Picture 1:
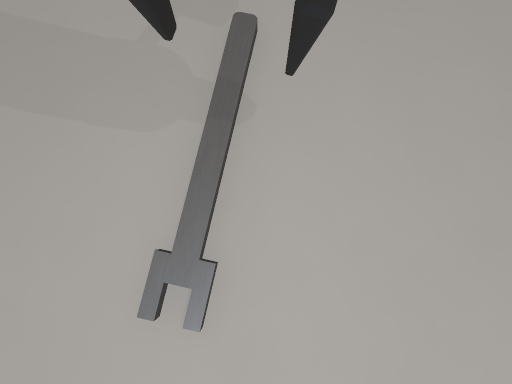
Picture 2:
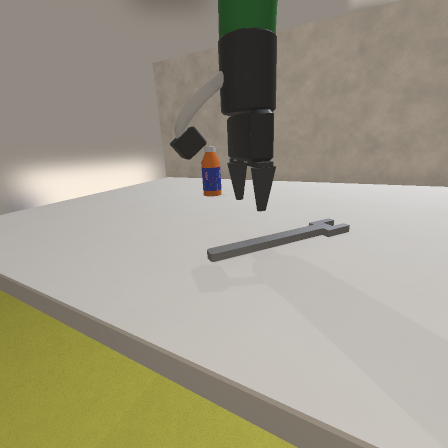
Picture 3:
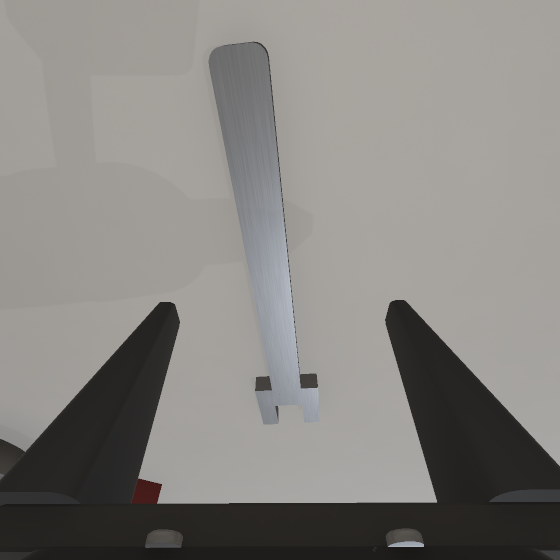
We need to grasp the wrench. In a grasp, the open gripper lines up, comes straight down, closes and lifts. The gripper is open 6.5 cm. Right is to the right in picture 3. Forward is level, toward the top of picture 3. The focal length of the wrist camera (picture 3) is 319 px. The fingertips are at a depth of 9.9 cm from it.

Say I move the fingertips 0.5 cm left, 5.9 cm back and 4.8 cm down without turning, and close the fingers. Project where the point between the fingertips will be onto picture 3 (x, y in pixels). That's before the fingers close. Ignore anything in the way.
(272, 330)

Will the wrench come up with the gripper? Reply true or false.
false
